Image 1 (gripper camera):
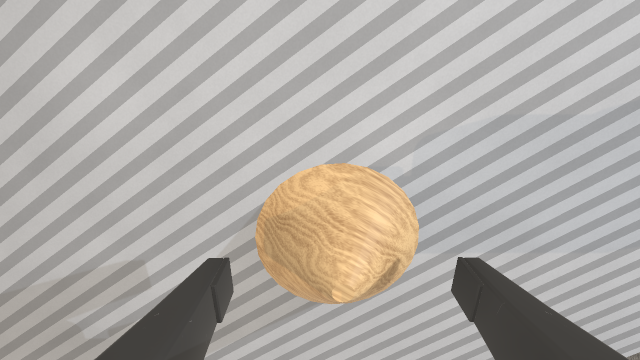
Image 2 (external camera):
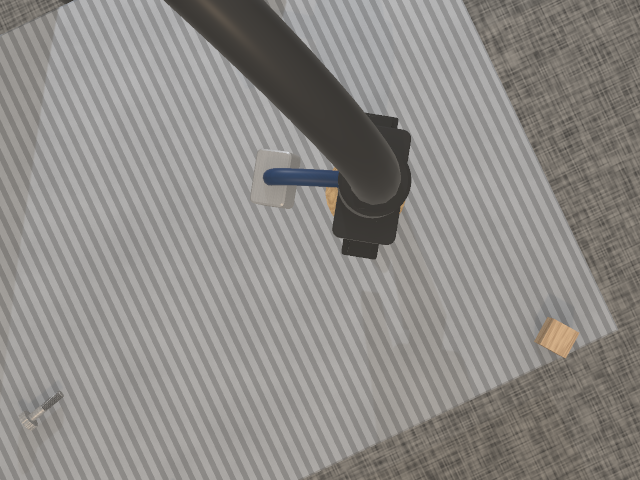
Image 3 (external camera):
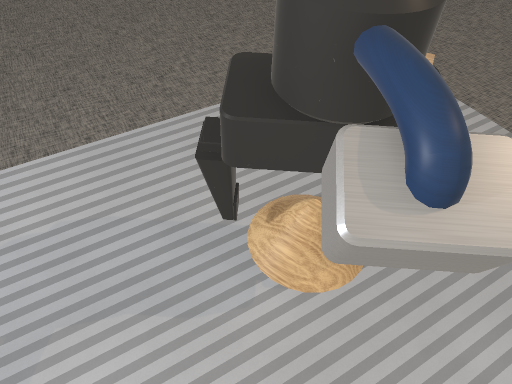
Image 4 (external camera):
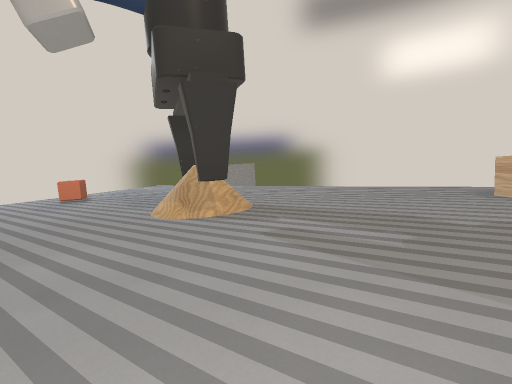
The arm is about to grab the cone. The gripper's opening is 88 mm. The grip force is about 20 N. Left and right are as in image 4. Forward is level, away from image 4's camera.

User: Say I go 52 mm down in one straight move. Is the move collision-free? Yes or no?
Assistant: No
